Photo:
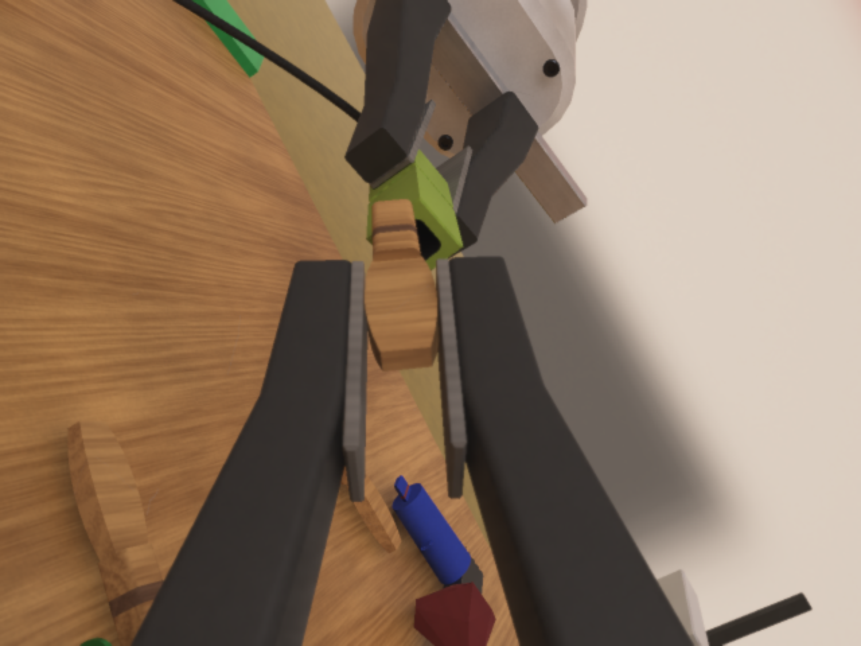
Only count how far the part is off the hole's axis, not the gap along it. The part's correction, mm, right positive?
4 mm
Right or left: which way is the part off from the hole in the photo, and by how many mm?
Left, 4 mm
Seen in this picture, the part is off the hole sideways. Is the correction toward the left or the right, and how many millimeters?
Toward the right, 4 mm
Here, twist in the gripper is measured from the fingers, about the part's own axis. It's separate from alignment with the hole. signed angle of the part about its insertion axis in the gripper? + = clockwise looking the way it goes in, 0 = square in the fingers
-3.5°
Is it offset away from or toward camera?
Toward
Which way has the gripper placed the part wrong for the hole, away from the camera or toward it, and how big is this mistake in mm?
Toward the camera, 5 mm.
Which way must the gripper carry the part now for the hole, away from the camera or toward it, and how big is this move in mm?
Away from the camera, 5 mm.
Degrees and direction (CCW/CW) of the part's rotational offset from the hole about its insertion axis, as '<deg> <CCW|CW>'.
35.2 CW
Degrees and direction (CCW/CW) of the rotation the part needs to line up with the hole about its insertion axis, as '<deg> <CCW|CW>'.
35.2 CCW
